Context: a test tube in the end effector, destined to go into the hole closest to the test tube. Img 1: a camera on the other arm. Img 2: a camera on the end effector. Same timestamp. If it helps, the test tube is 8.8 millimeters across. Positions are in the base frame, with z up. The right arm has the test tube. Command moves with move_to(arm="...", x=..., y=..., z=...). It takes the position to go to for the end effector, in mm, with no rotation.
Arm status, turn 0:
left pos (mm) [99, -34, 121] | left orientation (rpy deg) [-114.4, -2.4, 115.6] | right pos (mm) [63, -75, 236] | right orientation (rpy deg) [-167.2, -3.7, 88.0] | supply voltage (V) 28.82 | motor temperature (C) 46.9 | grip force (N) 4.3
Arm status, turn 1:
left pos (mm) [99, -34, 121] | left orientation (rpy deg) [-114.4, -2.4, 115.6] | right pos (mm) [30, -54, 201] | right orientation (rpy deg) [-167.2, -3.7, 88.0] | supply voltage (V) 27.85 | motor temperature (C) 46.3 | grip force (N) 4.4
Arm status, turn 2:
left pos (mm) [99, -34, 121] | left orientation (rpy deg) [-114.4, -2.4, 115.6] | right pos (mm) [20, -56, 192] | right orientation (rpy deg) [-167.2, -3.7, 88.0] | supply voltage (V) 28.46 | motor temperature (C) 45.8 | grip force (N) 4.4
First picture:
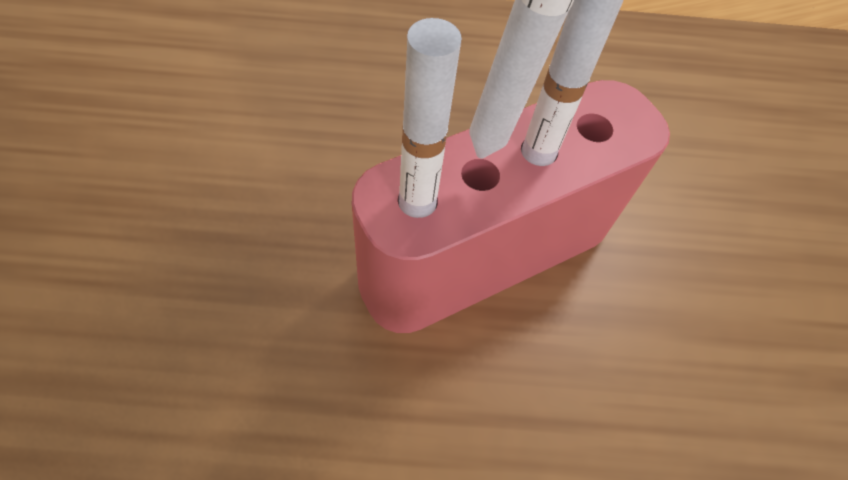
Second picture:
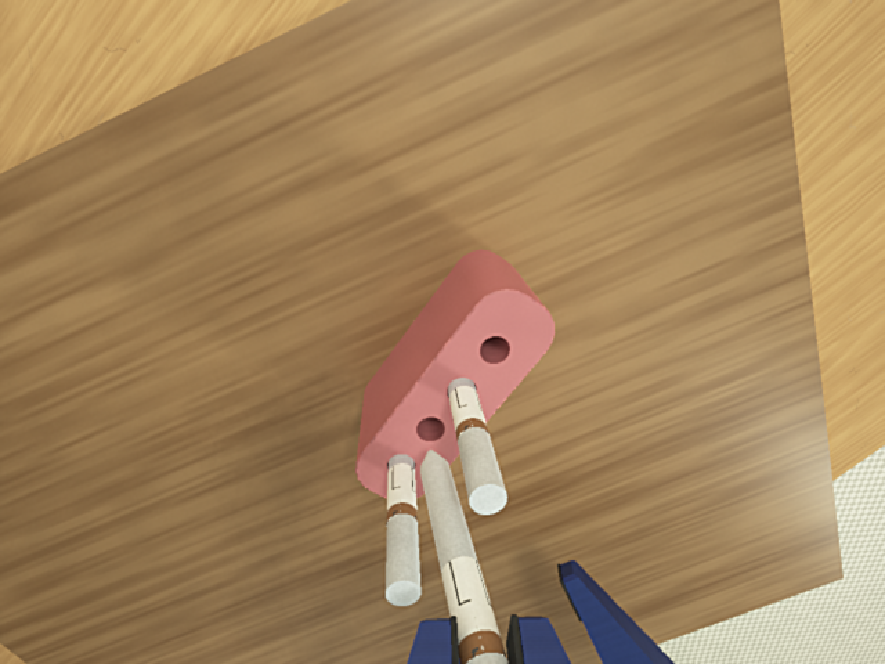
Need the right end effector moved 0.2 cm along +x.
move_to(arm="right", x=22, y=-56, z=192)
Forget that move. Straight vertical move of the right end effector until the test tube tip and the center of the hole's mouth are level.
move_to(arm="right", x=20, y=-56, z=182)
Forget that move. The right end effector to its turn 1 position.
move_to(arm="right", x=30, y=-54, z=201)
